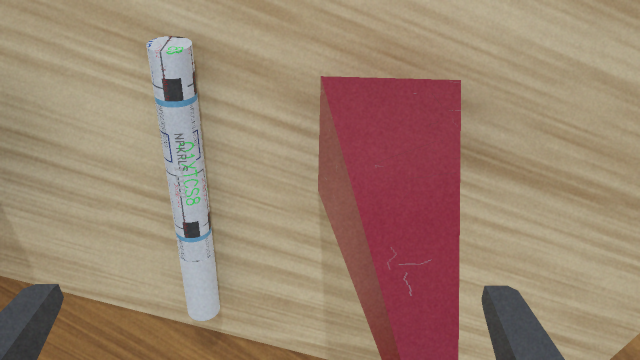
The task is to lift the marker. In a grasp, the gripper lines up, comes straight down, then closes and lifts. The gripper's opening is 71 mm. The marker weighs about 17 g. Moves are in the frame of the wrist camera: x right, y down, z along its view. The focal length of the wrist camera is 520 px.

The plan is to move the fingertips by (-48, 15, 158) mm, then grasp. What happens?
It's held firmly, and lifts cleanly.

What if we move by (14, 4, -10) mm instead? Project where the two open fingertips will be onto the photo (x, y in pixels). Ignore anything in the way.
(122, 330) and (597, 333)
